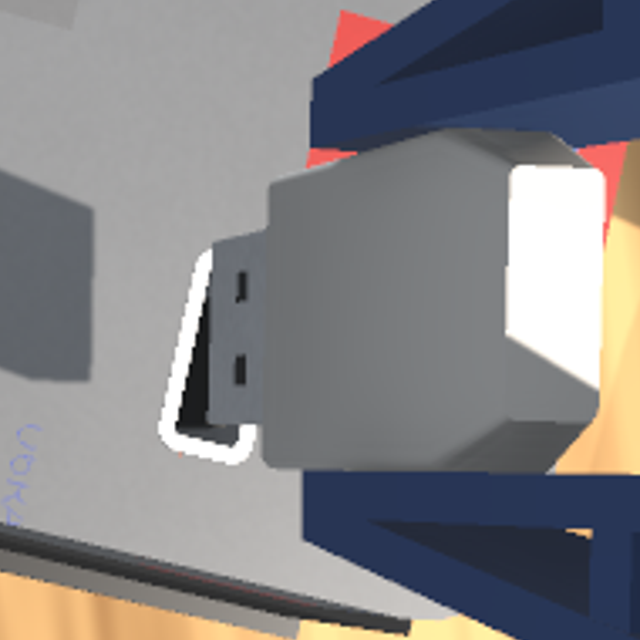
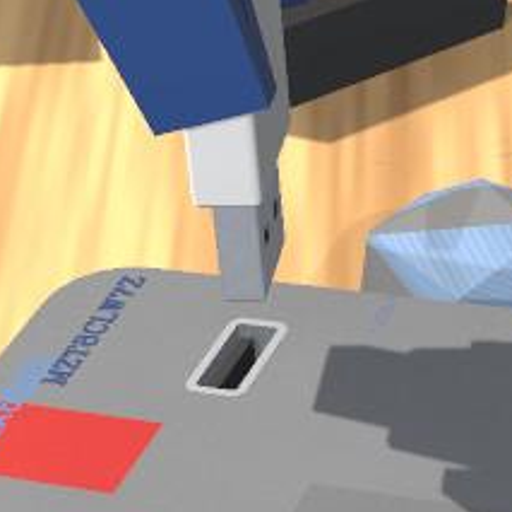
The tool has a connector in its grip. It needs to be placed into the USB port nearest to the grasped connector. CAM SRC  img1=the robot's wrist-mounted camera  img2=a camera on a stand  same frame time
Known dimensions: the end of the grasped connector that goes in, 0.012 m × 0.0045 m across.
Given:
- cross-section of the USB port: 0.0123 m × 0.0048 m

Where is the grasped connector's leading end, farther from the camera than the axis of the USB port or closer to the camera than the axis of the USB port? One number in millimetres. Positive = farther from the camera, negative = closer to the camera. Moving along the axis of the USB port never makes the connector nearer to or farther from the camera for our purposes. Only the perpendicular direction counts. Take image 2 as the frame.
-1.6
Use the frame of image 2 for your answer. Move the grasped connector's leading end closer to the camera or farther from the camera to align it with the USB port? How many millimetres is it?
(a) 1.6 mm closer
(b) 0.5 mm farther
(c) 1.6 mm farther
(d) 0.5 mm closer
c
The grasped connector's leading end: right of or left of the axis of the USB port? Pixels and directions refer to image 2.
Right
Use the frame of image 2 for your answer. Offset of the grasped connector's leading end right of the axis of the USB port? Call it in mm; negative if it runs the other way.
2.9
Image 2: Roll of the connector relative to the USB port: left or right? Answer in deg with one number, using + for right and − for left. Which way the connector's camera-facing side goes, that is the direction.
11.9
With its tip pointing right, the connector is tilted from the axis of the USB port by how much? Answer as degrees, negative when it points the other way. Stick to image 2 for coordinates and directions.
-0.3
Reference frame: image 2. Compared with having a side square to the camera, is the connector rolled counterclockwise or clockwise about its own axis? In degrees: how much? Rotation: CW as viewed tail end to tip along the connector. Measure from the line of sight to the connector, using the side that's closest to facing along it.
13.5° clockwise
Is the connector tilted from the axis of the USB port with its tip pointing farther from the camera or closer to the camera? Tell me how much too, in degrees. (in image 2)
0.3° closer
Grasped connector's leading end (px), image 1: [241, 333]
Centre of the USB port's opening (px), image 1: [223, 356]
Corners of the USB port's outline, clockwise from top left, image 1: [211, 263], [274, 279], [236, 449], [172, 433]
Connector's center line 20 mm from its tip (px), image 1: [372, 317]
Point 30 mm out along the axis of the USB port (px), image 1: [417, 333]
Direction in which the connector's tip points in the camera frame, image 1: [-0.16, -0.01, 0.99]
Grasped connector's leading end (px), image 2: [254, 271]
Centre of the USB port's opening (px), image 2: [237, 356]
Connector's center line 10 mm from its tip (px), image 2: [245, 184]
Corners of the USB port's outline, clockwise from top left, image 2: [238, 323], [279, 328], [236, 391], [194, 385]
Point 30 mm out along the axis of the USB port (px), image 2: [205, 99]
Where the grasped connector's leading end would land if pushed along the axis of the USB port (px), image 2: [264, 361]
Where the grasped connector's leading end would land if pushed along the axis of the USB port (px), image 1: [181, 342]
